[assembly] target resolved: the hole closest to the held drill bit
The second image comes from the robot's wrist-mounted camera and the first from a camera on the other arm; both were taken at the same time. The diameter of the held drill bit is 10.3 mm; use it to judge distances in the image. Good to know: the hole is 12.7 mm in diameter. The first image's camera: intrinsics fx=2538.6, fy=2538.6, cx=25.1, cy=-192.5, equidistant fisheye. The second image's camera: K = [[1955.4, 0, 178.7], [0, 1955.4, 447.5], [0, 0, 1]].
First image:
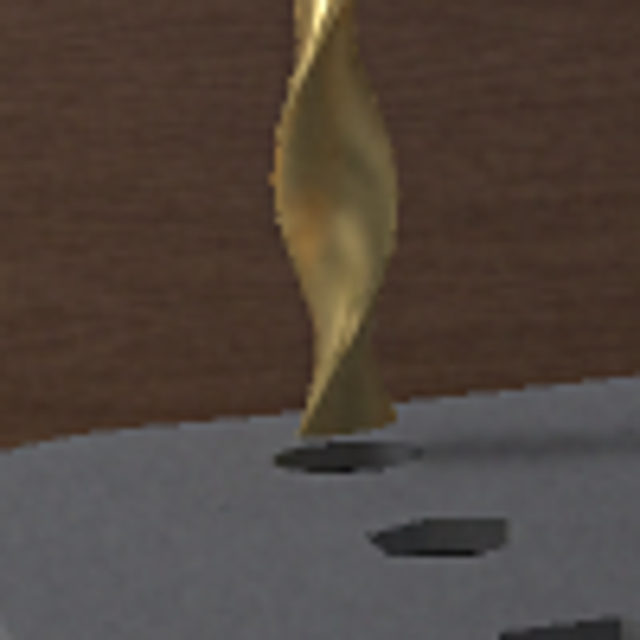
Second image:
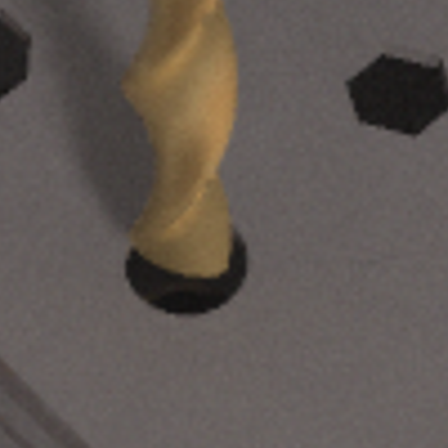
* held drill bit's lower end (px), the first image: (348, 428)
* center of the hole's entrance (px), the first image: (348, 456)
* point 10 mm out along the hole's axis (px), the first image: (342, 338)
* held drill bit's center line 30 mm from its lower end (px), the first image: (329, 70)
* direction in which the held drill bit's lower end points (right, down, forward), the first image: [0.06, 1.00, -0.06]
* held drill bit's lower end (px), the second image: (179, 252)
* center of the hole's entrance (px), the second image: (186, 260)
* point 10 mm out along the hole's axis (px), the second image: (186, 209)
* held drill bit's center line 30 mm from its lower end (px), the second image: (179, 77)
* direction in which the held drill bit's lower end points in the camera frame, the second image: [0.00, 0.41, 0.91]
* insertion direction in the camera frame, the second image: [0.00, 0.42, 0.91]
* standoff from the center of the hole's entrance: 2.3 mm
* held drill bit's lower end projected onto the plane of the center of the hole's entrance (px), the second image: (179, 263)
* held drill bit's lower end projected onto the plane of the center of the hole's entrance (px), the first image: (349, 454)
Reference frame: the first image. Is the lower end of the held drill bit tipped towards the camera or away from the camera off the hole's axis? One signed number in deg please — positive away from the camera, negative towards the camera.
0
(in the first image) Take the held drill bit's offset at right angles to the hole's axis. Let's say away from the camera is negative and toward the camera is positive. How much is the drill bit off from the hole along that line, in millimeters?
-0.8 mm
